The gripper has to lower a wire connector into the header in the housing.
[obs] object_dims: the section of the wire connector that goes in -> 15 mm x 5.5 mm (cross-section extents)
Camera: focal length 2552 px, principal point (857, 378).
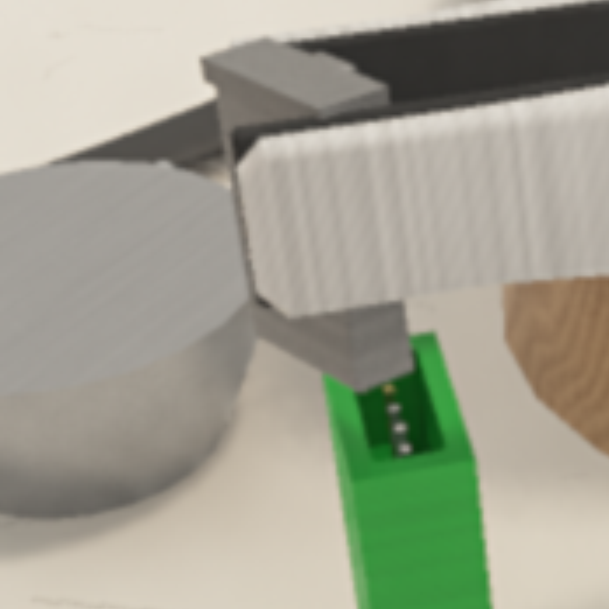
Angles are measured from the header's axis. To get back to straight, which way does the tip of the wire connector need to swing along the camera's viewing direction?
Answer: Away from the camera
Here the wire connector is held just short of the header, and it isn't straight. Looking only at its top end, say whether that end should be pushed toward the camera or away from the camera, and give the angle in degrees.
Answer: Toward the camera, 7°
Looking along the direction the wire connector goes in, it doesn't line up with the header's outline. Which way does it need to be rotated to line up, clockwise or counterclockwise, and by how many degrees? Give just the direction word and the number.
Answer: clockwise 27
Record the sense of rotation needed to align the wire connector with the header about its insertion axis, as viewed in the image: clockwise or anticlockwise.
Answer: clockwise
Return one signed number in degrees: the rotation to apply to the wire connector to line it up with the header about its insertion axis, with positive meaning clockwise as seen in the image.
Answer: 27
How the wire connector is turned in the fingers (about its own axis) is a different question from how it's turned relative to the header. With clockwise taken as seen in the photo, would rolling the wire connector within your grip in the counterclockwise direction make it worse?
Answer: Yes
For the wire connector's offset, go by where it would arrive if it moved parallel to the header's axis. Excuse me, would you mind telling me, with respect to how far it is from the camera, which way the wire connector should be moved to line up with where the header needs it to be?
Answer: Farther from the camera
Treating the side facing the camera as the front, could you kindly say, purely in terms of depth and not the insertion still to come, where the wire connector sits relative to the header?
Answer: In front of it
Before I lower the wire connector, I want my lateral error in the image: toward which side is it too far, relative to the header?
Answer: The left.
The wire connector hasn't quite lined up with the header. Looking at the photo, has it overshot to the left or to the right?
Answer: It has overshot to the left.
